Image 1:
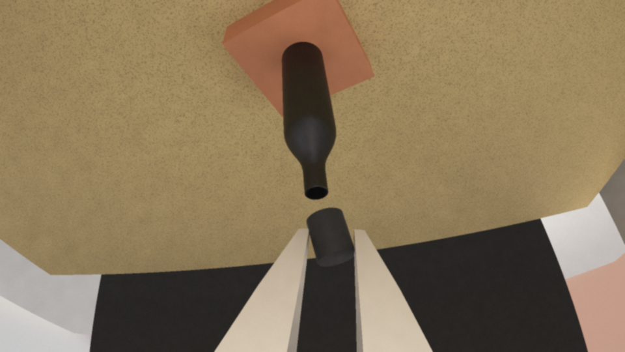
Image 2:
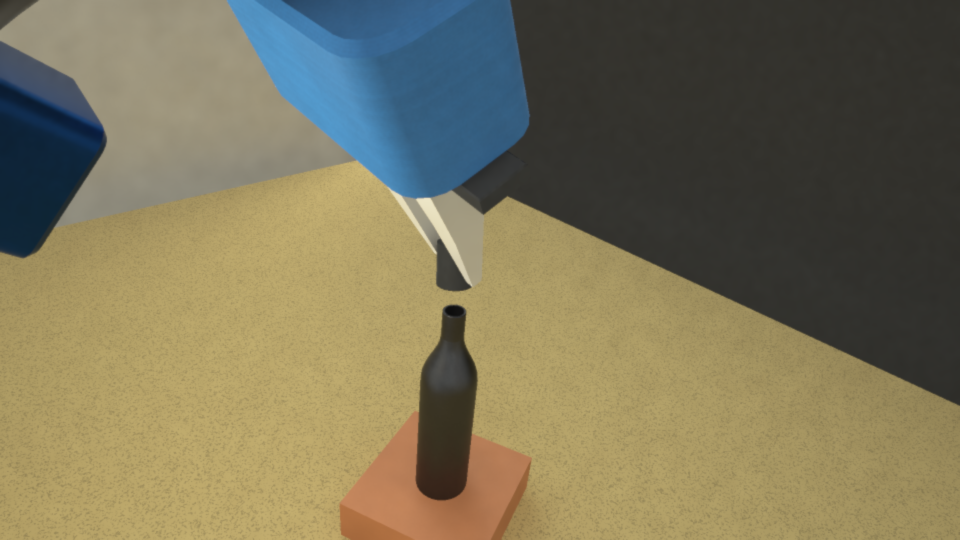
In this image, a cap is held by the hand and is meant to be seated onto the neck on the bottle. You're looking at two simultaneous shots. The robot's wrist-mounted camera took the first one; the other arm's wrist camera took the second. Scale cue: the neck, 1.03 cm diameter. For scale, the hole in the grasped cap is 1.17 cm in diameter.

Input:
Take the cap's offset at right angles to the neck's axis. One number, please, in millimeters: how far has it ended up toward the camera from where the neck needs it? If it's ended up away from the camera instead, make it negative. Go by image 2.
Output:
-2.3 mm

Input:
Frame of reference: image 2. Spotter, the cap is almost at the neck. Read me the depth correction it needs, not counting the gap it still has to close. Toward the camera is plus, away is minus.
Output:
+2.3 mm

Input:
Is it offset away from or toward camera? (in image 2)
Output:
Away

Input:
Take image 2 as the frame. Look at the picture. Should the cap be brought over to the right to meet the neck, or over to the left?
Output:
right

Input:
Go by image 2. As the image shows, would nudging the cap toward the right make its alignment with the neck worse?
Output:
No

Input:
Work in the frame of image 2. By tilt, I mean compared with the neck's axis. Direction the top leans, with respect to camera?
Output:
Away from the camera.

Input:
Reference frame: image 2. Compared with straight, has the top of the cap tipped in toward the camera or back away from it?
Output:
It has tipped 10 degrees back away from the camera.
